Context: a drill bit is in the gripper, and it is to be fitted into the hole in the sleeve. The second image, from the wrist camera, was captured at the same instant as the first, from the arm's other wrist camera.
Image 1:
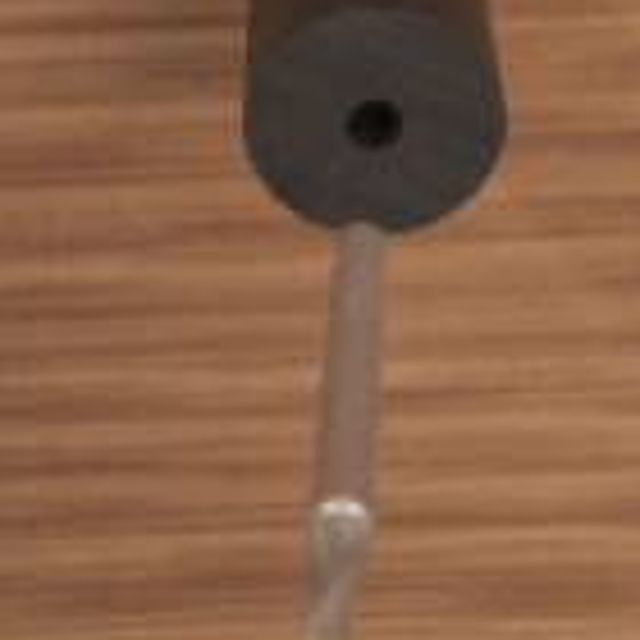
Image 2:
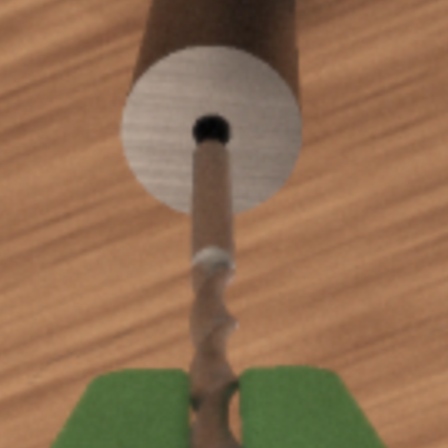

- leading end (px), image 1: [361, 241]
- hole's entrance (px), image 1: [374, 125]
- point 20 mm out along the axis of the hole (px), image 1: [382, 305]
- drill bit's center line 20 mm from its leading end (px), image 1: [345, 465]
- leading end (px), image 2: [211, 157]
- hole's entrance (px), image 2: [211, 132]
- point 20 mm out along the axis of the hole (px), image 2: [202, 222]
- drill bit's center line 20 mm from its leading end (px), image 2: [212, 245]
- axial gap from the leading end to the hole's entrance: 11.0 mm
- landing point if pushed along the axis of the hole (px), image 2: [215, 112]
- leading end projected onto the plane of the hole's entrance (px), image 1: [358, 148]
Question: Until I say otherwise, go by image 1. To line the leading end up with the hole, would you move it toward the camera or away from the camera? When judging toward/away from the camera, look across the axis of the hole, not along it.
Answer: toward
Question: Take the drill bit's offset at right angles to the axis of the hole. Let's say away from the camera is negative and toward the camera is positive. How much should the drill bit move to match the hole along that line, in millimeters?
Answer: +1.7 mm
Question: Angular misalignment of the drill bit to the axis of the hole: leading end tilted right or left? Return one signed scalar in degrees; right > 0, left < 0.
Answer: 4
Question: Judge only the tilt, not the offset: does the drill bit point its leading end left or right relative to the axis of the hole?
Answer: right
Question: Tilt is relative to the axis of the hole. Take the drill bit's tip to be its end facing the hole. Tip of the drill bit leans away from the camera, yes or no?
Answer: No
